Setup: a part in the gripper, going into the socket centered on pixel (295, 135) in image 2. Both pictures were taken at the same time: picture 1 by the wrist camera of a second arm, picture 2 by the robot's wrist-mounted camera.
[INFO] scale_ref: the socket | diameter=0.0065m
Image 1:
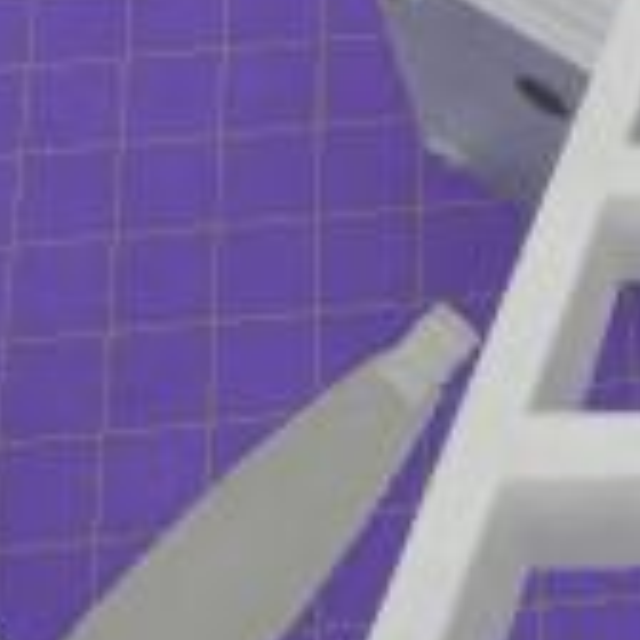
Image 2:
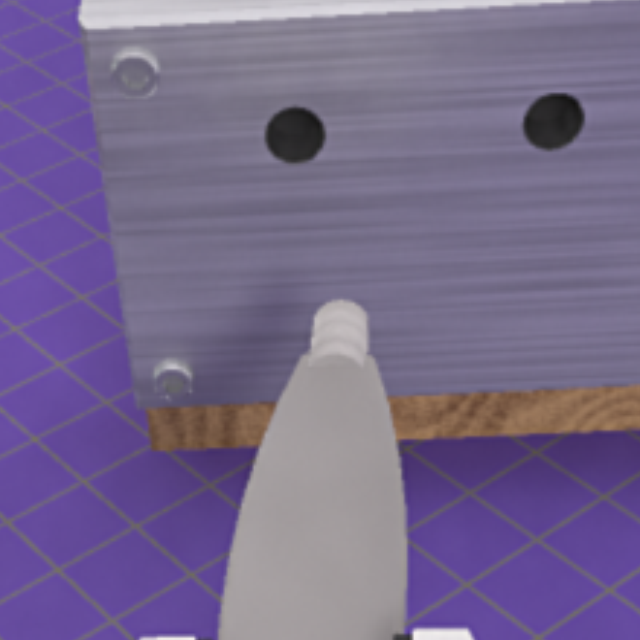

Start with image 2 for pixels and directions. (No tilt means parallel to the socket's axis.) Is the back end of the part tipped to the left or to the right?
left
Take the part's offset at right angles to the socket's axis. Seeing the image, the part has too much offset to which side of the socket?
The right
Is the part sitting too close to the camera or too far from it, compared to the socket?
Too far
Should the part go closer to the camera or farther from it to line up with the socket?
Closer
